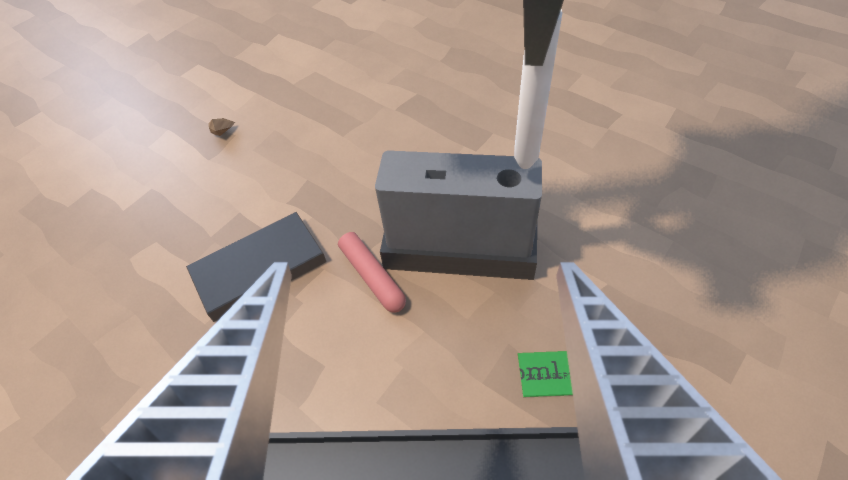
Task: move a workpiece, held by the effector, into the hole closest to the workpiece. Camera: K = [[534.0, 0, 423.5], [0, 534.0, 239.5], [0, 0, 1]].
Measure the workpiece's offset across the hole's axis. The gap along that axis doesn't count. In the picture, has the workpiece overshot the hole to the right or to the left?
It has overshot to the right.
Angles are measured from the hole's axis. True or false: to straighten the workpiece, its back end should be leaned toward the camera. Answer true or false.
false
